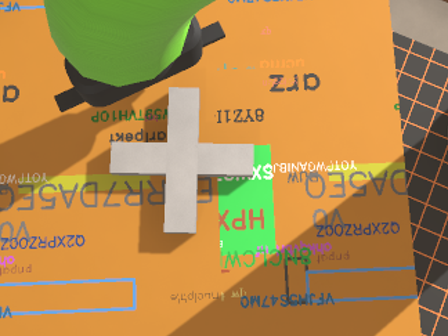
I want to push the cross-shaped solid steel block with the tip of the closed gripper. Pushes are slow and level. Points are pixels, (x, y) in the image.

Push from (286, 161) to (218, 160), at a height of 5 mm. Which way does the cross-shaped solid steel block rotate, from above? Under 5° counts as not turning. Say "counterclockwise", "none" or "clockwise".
none
